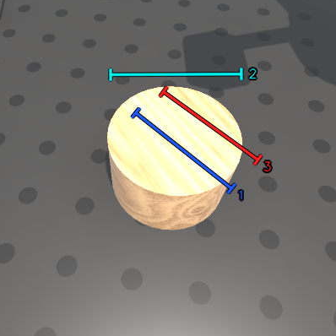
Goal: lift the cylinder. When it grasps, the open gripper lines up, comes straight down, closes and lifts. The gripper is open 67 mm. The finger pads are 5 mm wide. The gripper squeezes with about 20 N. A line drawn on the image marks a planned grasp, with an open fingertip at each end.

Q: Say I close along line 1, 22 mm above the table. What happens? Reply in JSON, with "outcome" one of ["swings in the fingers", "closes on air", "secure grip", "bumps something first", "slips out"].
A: {"outcome": "secure grip"}
